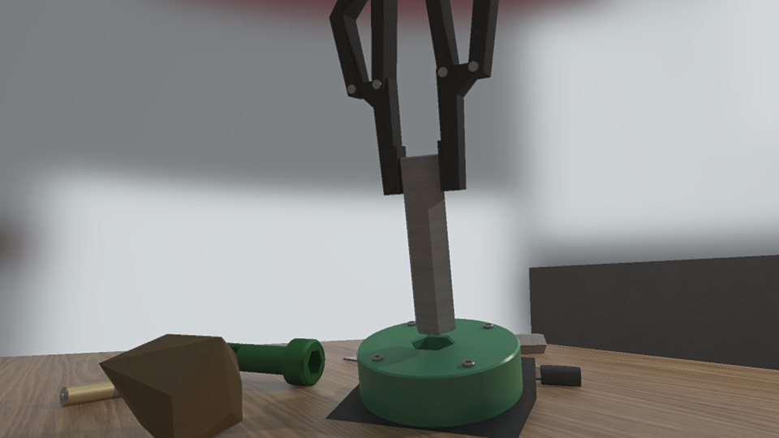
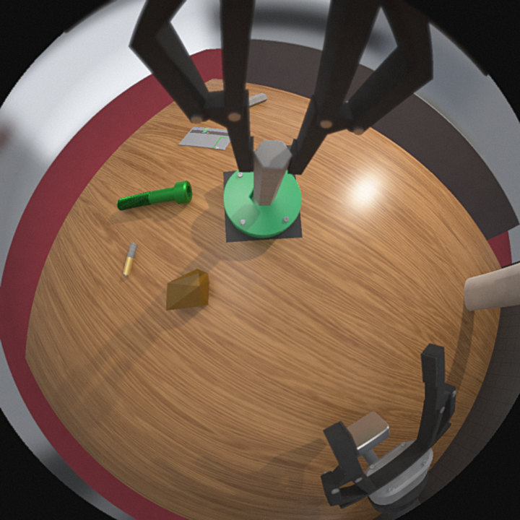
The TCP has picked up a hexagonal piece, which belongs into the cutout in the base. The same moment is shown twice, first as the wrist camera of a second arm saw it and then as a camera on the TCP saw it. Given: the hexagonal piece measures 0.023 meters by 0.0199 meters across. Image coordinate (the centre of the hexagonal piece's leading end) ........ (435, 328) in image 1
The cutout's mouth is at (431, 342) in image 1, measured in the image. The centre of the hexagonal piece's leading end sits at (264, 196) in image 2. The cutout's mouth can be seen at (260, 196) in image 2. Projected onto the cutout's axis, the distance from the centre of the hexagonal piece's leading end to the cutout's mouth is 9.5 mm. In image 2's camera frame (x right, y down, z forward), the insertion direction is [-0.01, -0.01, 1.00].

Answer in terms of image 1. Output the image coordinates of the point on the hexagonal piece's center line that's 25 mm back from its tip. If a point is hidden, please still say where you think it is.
(431, 283)
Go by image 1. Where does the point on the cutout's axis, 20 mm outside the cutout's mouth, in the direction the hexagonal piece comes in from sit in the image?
(429, 306)
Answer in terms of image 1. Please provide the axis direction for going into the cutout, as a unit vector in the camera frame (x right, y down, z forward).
[0.09, 0.99, 0.09]
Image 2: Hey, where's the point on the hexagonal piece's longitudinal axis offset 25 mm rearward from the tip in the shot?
(266, 189)
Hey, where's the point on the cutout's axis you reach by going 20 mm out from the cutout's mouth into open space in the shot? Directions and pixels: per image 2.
(260, 189)
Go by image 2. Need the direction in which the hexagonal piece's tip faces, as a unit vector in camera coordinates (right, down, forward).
[-0.01, -0.04, 1.00]
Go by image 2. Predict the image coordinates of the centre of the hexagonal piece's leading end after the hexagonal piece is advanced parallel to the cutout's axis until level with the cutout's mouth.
(264, 199)
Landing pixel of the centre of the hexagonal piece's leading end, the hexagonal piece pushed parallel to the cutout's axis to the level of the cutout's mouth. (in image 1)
(436, 345)
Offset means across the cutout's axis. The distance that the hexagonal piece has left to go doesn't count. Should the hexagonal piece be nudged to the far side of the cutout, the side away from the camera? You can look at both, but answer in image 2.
Yes
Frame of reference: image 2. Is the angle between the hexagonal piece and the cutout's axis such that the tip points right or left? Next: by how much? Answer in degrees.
0°
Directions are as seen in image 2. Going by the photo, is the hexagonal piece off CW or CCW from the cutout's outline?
It's off 5° CW.
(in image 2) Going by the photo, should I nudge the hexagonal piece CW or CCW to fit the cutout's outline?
Nudge it 5° CCW.
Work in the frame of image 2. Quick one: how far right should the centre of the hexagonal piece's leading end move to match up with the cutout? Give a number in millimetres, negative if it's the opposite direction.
-5
